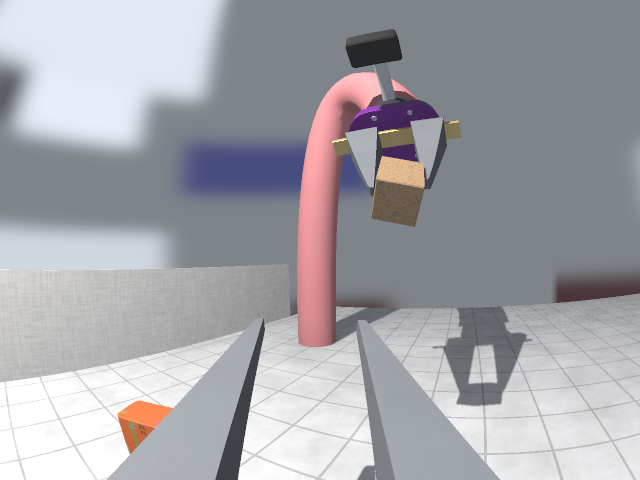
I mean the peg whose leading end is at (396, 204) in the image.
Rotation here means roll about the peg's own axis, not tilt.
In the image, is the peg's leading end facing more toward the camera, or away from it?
Toward
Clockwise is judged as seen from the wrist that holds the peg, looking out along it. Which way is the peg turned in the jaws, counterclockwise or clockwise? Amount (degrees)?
18.0° counterclockwise
